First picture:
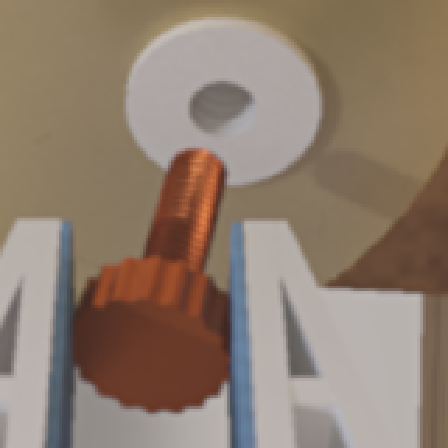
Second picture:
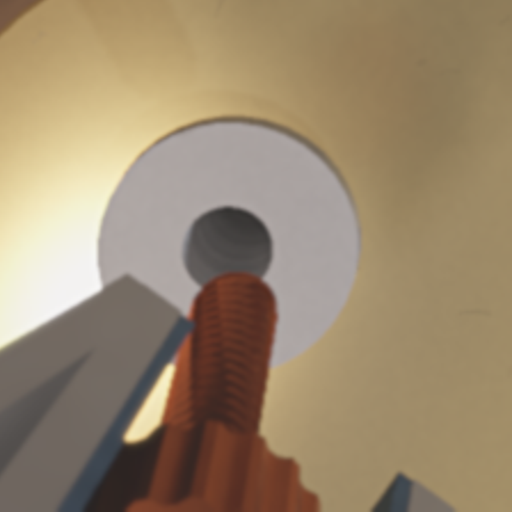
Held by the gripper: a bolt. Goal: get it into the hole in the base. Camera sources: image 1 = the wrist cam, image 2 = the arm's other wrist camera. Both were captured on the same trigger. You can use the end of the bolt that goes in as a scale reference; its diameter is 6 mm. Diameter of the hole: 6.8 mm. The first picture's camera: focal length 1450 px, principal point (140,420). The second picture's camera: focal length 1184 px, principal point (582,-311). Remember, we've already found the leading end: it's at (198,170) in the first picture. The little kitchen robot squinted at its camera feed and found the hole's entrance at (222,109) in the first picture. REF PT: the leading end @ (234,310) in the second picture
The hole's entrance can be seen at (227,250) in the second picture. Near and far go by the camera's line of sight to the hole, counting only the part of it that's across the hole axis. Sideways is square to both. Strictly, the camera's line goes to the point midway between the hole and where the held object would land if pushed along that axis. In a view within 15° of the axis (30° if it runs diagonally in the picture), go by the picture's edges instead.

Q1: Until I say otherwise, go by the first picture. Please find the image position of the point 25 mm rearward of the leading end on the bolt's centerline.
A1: (148,357)
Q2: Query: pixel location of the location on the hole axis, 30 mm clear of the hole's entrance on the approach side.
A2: (207,325)
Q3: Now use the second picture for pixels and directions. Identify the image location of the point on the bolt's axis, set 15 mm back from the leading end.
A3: (199,476)
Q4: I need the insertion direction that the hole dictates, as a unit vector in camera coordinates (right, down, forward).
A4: [-0.06, -0.04, 1.00]
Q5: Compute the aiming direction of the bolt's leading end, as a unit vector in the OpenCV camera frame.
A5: [-0.16, -0.10, 0.98]
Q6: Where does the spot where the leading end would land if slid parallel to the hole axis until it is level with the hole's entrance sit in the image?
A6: (259,250)
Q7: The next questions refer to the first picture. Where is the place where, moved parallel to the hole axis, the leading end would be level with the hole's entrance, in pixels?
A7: (202,119)
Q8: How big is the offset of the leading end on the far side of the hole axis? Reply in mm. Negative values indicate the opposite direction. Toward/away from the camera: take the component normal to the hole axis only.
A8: 1
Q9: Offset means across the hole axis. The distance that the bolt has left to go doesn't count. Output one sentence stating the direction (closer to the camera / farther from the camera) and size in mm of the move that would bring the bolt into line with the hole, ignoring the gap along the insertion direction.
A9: Move it 1 mm closer to the camera.
